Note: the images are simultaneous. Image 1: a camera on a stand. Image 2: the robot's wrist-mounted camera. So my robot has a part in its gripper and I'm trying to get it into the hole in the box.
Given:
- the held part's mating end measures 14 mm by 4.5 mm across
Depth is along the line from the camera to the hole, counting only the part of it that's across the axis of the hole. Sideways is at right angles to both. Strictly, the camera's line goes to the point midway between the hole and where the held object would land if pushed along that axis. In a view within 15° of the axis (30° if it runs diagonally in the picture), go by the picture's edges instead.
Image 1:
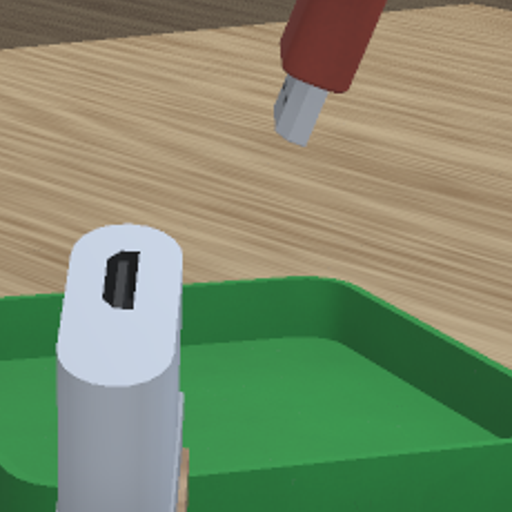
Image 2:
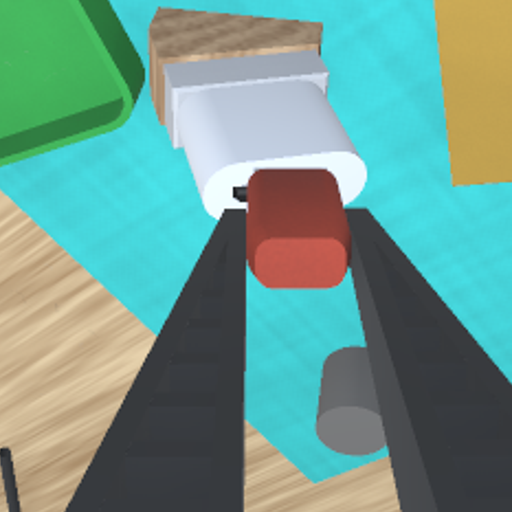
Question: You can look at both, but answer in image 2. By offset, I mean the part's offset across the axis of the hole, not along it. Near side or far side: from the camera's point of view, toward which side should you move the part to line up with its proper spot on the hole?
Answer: Far side
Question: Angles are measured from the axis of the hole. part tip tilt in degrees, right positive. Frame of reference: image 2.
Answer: 6
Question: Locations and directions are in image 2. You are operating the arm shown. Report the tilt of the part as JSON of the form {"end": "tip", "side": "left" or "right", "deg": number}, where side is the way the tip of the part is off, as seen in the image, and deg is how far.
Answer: {"end": "tip", "side": "right", "deg": 6}
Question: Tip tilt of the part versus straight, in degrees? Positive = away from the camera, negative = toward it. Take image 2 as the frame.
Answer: +23°
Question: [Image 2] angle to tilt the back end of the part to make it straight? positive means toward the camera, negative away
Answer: -23°
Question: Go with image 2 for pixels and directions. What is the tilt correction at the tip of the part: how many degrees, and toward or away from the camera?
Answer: 23° toward the camera
